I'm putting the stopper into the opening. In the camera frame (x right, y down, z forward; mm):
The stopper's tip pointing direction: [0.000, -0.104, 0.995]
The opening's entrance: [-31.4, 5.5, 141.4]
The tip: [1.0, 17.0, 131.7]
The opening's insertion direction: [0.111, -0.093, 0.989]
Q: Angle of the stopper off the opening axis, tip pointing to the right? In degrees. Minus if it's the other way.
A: -6
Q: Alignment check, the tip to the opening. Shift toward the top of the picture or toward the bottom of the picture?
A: up
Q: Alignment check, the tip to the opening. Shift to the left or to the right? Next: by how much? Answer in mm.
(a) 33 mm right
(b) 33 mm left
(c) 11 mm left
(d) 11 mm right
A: b
